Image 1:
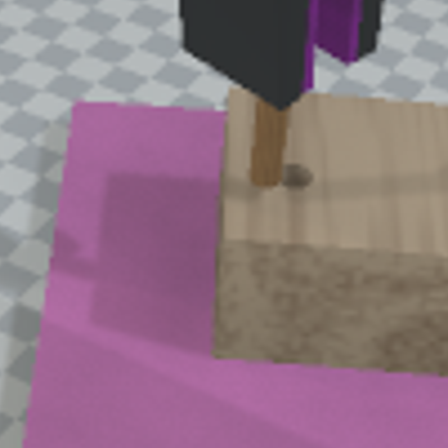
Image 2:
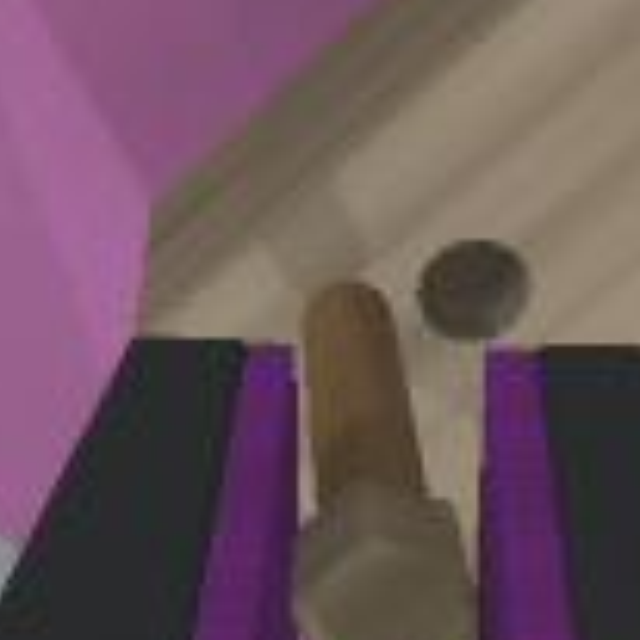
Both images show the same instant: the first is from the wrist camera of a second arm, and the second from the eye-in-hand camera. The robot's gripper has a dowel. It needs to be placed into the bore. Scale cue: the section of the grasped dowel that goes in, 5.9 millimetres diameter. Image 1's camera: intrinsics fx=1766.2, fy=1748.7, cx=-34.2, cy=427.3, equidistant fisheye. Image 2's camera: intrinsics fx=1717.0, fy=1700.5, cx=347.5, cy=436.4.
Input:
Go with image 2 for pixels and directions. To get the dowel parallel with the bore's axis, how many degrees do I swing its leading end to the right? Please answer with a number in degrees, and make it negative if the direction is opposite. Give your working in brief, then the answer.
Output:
Leading end at [347, 323]
30 mm back along its center line: [382, 575]
If it were straight, that would be at [382, 574]
The difference has a component of 0.1 px to the left
At about 20.73 px/mm, that's 0.1 / 20.73 = 0.0 mm
Its tail end leans asin(0.0 / 30) = 0° that way
Final answer: 0
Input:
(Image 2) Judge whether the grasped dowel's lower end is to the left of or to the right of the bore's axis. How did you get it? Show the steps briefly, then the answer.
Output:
Leading end at [347, 323], bore at [474, 291]
Gap along the axis ≈ 4.1 mm
Pushed straight in, it lands at [344, 298]
Its miss has a component of 128.1 px to the left
Scale that way ≈ 15.22 px/mm
Offset = 128.1 / 15.22 = 8.4 mm
Final answer: Left
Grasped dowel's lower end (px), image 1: [265, 178]
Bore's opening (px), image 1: [293, 176]
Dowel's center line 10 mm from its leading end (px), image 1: [270, 133]
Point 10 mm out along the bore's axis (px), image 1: [299, 132]
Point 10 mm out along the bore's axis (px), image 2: [493, 355]
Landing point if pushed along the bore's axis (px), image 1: [263, 195]
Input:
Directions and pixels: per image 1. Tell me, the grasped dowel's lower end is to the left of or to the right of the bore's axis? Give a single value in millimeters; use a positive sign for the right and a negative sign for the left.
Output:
-5.1
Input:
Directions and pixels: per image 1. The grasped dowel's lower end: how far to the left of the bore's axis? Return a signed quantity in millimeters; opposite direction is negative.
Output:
5.1
